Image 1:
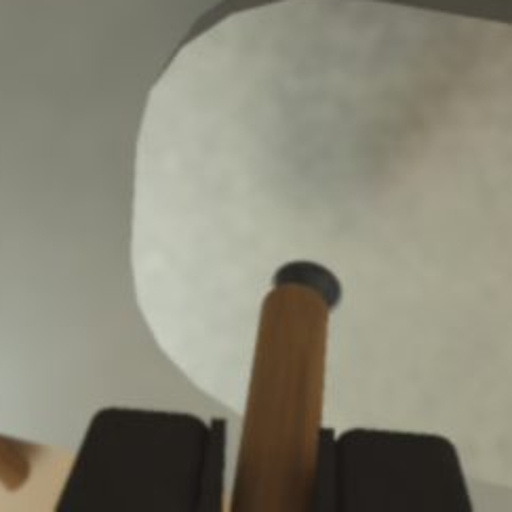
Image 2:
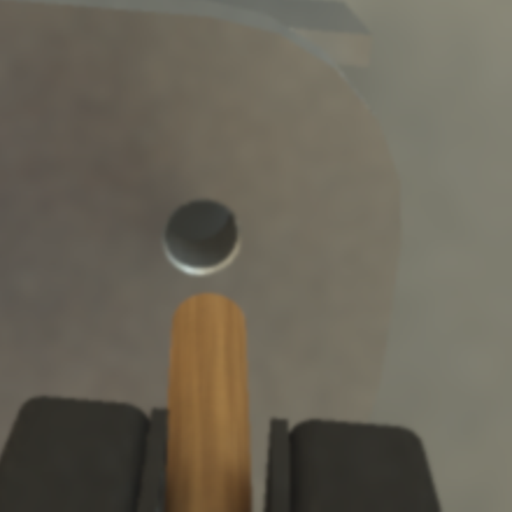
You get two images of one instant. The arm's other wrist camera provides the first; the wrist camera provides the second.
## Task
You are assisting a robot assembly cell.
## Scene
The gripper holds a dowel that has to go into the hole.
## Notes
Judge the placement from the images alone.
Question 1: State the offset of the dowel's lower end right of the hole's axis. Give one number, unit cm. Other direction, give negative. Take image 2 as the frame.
-0.09
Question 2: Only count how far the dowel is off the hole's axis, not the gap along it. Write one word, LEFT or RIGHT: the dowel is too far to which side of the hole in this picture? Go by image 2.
LEFT
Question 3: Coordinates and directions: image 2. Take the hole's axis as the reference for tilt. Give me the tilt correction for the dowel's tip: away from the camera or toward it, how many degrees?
Away from the camera, 5°
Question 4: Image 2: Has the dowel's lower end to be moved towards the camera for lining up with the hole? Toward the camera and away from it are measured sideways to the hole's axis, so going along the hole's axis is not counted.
yes
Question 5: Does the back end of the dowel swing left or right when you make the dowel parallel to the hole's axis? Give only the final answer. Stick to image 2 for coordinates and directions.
right
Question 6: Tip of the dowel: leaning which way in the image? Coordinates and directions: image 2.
Right
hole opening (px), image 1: (306, 289)
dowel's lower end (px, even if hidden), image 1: (295, 308)
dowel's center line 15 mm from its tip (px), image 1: (282, 423)
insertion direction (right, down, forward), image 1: [0.23, -0.44, 0.87]
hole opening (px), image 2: (201, 236)
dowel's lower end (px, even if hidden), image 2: (208, 321)
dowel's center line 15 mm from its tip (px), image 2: (207, 443)
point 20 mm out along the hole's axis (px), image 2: (227, 353)
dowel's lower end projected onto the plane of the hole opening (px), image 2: (200, 280)
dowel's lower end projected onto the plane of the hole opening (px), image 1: (308, 256)
